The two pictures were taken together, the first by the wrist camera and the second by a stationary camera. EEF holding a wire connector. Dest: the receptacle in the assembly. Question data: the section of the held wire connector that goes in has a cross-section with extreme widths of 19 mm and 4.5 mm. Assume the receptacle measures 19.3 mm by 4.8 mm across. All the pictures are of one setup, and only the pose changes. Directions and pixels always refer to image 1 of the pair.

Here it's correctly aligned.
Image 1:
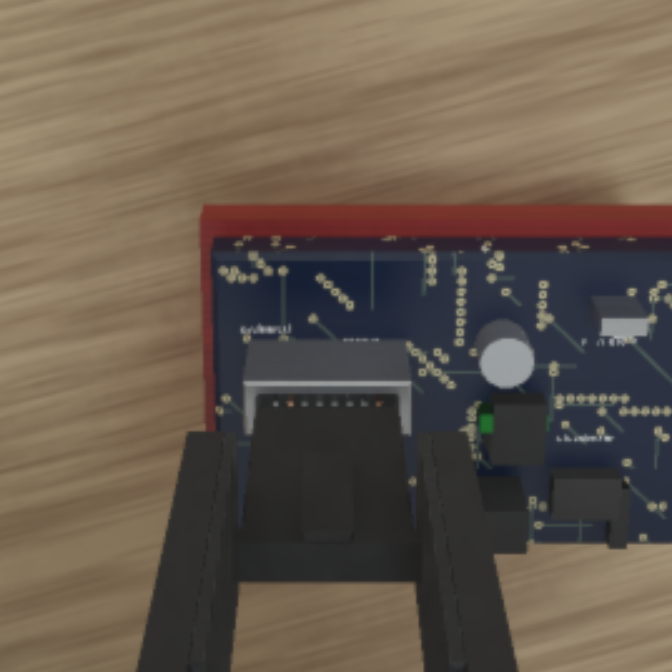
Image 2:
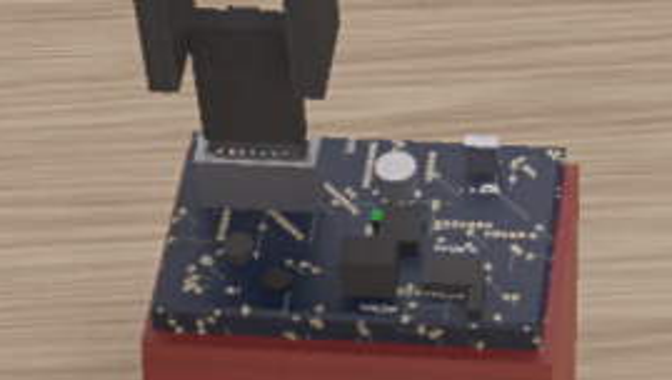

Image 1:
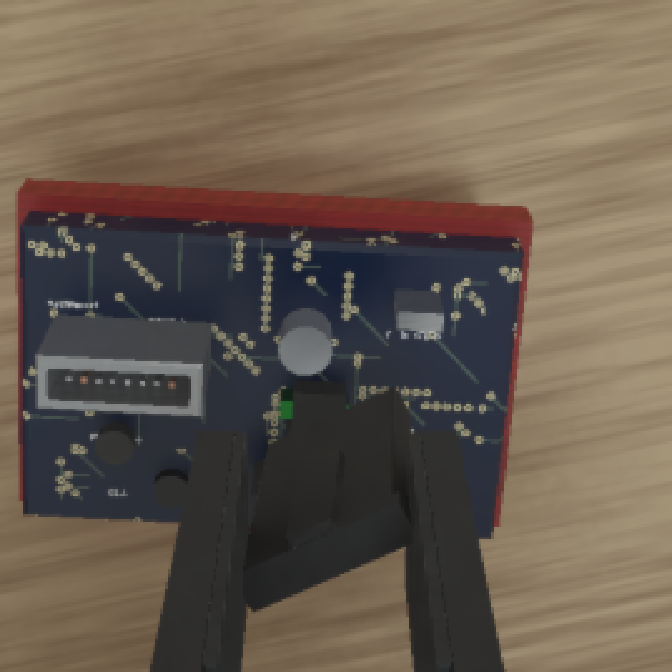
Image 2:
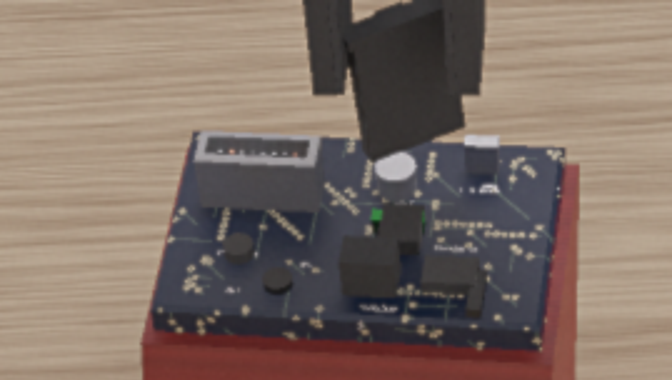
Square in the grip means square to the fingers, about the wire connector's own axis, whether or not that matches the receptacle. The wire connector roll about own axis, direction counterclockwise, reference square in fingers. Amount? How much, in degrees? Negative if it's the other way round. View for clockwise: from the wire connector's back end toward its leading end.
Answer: 28.0
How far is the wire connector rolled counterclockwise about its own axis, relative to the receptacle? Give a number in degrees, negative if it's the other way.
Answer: 31.5
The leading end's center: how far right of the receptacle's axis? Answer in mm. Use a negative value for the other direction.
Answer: 30
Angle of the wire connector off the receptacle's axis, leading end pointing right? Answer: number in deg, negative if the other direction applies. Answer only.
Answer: 4.2
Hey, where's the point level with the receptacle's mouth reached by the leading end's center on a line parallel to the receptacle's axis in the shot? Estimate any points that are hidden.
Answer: (338, 408)

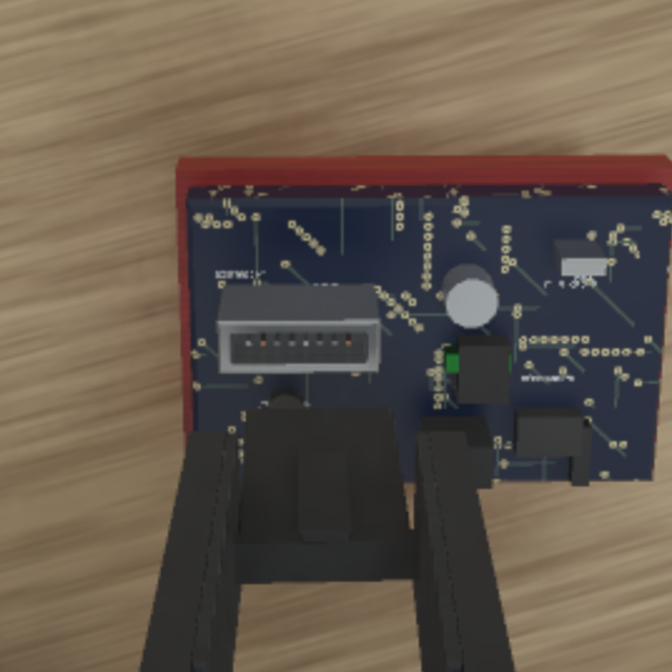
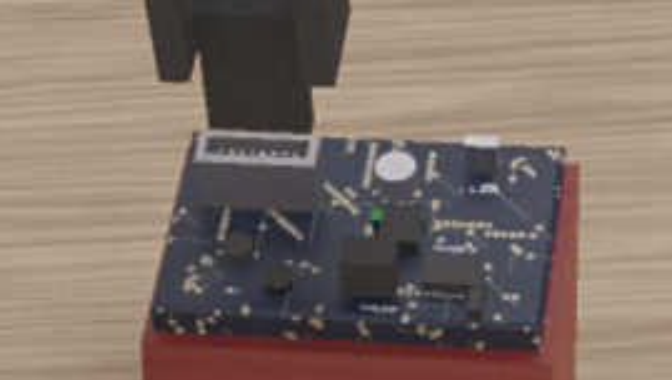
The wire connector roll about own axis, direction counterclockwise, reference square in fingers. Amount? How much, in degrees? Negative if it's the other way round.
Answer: 0.0
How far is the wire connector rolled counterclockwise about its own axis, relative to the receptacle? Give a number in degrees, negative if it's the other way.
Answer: 0.0
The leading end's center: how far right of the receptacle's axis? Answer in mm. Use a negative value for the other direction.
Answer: 3
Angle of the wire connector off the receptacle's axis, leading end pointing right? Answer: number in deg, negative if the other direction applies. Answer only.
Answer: -1.0
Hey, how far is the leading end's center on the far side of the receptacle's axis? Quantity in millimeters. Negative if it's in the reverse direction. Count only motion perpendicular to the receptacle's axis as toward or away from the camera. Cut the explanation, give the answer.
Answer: 5
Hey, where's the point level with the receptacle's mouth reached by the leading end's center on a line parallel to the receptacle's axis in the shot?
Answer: (318, 381)
